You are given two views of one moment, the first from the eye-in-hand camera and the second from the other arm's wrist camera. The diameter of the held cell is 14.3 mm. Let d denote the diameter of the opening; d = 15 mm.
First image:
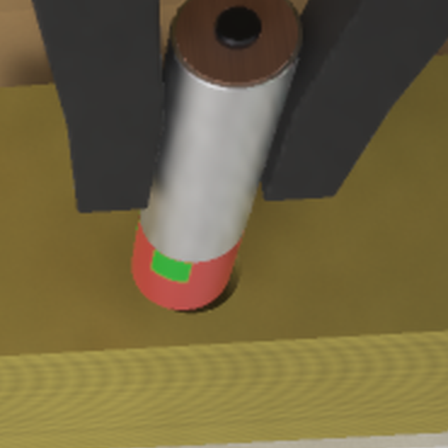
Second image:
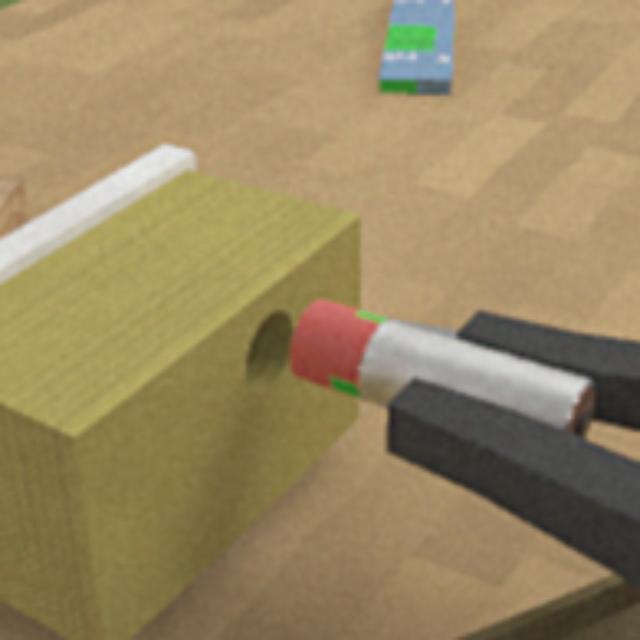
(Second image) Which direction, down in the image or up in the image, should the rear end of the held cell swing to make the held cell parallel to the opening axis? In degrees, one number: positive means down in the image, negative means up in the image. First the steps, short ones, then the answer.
Tip at [310, 338]
50 mm back along its center line: [579, 424]
If it were straight, that would be at [578, 426]
The difference has a component of 1.5 px up in the image
At about 6.46 px/mm, that's 1.5 / 6.46 = 0.2 mm
Its rear end leans asin(0.2 / 50) = 0° that way
Answer: 0
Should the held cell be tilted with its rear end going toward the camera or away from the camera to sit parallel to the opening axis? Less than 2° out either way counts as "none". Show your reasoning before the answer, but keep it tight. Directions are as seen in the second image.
Tip at [310, 338]
50 mm back along its center line: [579, 424]
If it were straight, that would be at [578, 426]
The difference has a component of 0.3 px away from the camera
At about 1.51 px/mm, that's 0.3 / 1.51 = 0.2 mm
Its rear end leans asin(0.2 / 50) = 0° that way
Answer: none
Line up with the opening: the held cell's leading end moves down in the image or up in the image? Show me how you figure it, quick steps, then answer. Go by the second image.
Tip at [310, 338], opening at [270, 351]
Gap along the axis ≈ 6.8 mm
Pushed straight in, it lands at [277, 328]
Its miss has a component of 24.4 px up in the image
Scale that way ≈ 5.72 px/mm
Offset = 24.4 / 5.72 = 4.3 mm
Answer: down
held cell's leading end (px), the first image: [180, 267]
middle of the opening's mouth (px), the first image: [190, 268]
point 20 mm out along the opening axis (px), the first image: [210, 194]
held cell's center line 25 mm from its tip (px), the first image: [204, 167]
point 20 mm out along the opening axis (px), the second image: [368, 384]
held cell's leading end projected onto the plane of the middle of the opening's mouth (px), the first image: [175, 289]
